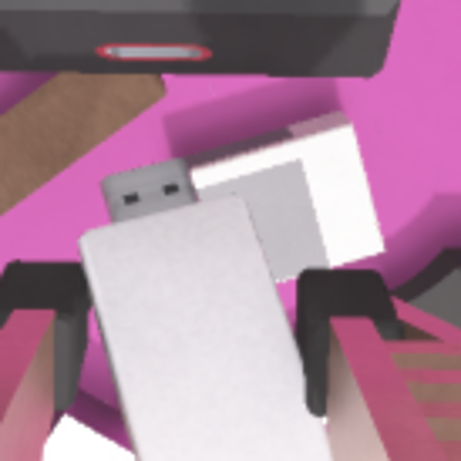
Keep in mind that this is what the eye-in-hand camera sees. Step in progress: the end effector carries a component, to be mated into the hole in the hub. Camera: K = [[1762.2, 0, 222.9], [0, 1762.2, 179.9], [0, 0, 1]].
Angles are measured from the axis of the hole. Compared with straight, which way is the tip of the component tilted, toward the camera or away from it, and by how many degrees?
Away from the camera, 22°

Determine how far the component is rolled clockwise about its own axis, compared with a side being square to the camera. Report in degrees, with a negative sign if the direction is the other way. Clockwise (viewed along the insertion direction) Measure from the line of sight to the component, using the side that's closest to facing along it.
+6

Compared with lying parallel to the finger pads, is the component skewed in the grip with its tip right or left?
Left

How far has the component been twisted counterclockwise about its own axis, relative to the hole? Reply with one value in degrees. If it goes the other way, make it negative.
-2

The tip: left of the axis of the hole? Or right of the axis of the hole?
Left

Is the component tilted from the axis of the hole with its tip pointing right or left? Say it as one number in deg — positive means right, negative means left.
-16

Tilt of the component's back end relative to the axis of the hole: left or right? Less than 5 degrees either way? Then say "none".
Right
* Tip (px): (143, 172)
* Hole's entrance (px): (154, 52)
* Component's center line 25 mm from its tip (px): (217, 409)
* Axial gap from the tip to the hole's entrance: 11 mm
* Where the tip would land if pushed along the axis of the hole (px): (146, 55)
